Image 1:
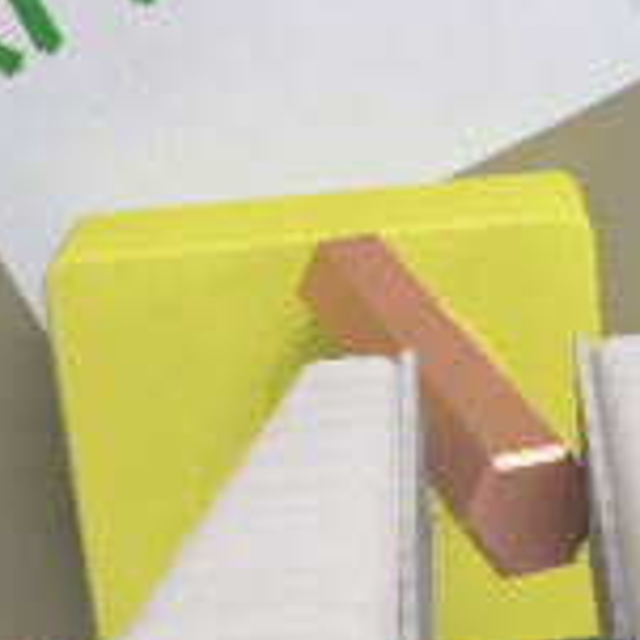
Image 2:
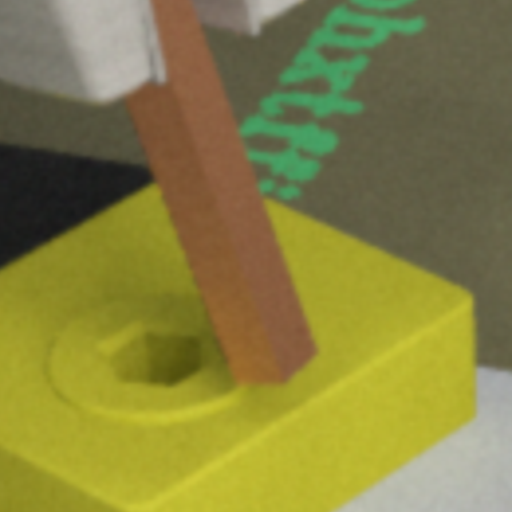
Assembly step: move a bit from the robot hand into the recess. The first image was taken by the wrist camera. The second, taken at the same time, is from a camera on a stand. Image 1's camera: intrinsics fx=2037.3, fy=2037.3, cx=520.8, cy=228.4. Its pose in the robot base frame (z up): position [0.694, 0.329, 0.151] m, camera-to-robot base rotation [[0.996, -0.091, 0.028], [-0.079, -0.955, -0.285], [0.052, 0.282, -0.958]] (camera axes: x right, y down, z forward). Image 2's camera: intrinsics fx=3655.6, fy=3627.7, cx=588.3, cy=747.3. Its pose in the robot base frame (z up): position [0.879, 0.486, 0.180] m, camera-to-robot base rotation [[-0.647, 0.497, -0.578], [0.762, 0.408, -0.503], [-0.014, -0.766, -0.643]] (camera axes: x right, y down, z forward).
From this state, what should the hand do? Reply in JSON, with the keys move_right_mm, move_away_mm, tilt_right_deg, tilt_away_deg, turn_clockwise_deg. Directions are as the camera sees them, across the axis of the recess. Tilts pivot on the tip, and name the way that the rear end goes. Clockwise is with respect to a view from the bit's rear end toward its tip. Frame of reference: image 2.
{"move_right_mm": -10.6, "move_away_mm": 8.7, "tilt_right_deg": 12, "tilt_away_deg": 9, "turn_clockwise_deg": -1}
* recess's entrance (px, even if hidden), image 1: (390, 413)
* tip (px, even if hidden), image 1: (349, 280)
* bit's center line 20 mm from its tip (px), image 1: (412, 360)
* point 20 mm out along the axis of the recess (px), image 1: (388, 509)
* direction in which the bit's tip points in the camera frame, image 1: [-0.31, -0.27, 0.91]
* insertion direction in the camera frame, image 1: [-0.05, -0.28, 0.96]
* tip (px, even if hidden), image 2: (272, 357)
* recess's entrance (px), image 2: (157, 352)
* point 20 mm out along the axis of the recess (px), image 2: (137, 170)
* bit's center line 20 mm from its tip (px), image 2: (213, 200)
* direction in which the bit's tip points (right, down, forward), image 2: [0.20, 0.62, 0.76]
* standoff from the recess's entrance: 4.1 mm
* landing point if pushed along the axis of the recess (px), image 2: (275, 393)
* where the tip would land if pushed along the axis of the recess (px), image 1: (350, 266)
